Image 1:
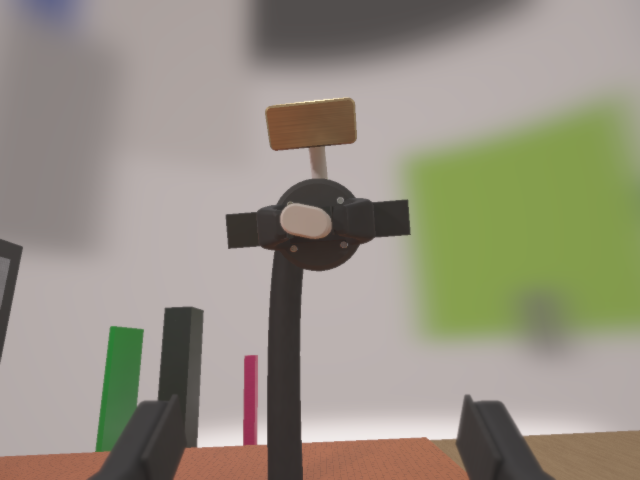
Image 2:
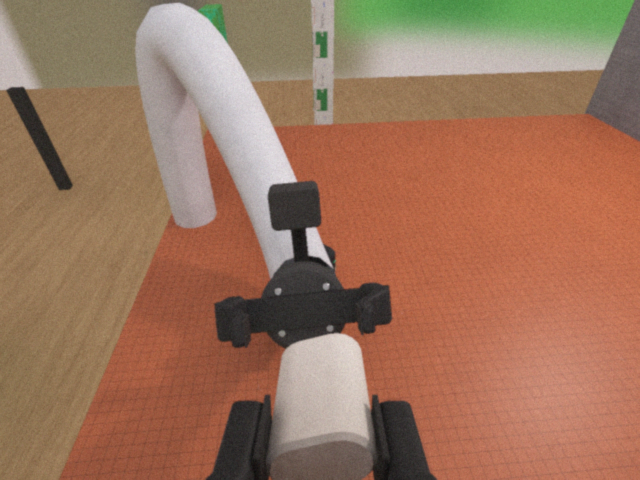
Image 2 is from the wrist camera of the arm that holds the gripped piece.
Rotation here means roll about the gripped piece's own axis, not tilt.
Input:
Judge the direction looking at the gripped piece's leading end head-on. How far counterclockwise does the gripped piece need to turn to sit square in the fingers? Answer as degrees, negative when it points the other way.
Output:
+16
